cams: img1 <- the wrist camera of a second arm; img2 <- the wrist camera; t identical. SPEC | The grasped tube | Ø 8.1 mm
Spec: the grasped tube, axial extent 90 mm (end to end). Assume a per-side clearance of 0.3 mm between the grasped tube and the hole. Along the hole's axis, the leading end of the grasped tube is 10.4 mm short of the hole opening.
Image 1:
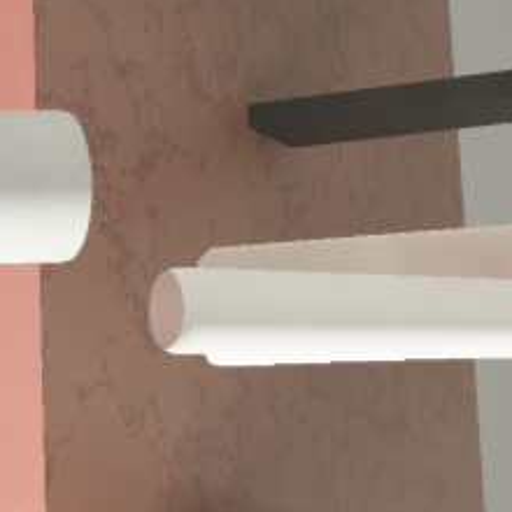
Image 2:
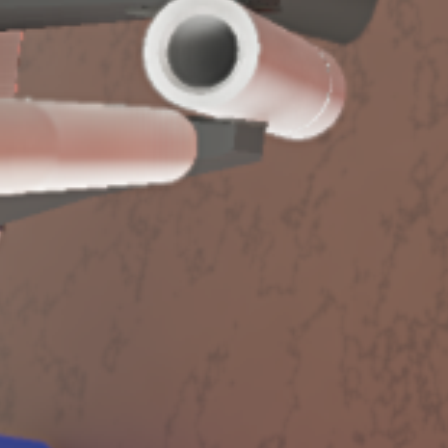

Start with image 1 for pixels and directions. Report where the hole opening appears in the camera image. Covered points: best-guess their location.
(62, 186)
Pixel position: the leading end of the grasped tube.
(166, 310)
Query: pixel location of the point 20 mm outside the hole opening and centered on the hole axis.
(255, 184)
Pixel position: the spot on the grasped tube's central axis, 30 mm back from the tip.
(430, 316)
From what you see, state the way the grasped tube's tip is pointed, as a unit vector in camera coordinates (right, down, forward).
[-0.92, -0.05, -0.39]
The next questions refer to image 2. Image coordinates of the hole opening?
(200, 50)
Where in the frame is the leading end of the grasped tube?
(164, 145)
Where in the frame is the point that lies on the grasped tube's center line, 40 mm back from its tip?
(36, 145)
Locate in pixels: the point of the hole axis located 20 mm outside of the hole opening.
(150, 29)
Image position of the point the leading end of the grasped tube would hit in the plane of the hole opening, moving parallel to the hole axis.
(189, 150)
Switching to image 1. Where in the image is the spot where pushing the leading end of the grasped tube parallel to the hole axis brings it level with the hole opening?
(63, 314)
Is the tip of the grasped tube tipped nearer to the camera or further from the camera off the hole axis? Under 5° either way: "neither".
neither
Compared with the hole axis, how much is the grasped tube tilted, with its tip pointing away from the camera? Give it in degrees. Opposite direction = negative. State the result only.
0
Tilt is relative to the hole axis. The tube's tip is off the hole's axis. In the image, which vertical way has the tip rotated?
Up
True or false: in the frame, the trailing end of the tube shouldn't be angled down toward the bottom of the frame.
True
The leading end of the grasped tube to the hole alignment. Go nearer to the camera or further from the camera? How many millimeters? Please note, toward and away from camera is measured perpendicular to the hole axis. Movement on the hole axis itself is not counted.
nearer, 0.6 mm
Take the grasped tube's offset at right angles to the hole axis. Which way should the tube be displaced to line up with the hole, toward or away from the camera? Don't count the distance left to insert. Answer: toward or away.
toward
